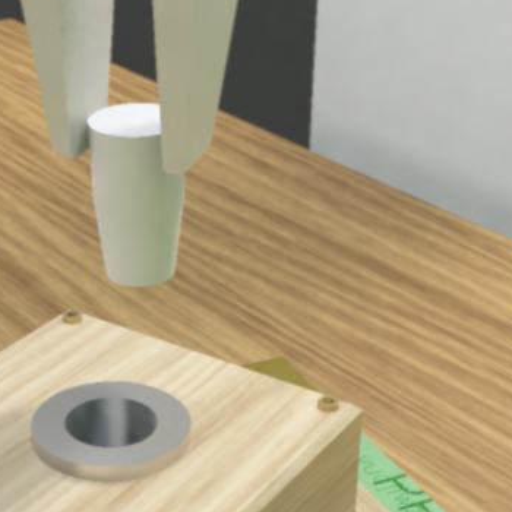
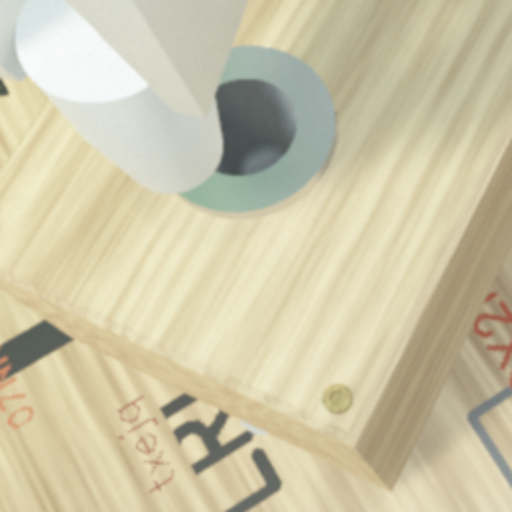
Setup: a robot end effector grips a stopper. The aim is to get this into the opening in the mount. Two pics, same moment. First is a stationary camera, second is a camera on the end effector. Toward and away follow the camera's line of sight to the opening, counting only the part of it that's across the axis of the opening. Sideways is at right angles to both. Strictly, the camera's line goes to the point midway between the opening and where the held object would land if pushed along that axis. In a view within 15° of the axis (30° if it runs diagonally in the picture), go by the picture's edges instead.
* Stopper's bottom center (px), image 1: (140, 271)
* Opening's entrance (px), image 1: (111, 421)
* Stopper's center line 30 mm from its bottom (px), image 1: (137, 134)
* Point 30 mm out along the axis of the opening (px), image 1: (112, 286)
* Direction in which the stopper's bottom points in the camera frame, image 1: [0.00, 0.95, 0.32]
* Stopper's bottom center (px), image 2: (174, 149)
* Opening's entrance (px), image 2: (242, 126)
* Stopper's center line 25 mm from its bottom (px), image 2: (122, 63)
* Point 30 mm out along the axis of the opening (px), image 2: (195, 36)
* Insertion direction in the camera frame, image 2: [-0.01, 0.35, 0.94]
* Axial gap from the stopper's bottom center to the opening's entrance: 25.7 mm
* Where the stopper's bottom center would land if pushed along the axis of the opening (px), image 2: (218, 213)
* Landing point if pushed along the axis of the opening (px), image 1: (139, 382)

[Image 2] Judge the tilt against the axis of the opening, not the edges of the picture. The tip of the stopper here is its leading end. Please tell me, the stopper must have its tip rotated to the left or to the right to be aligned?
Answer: To the right.

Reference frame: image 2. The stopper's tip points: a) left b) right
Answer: a

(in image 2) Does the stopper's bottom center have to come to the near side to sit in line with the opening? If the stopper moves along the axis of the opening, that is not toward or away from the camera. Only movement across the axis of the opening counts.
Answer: No

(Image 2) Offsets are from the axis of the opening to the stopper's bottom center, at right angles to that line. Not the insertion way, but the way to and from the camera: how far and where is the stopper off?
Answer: 12.2 mm too close to the camera

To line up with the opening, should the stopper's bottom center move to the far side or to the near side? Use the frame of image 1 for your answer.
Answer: Near side

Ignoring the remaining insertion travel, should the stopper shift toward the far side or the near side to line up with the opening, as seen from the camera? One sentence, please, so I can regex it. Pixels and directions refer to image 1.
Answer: It should shift toward the near side.

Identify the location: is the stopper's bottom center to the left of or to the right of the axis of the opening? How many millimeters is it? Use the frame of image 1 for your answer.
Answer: Right, 5.6 mm

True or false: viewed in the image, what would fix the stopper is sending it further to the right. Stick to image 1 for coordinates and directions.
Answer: False
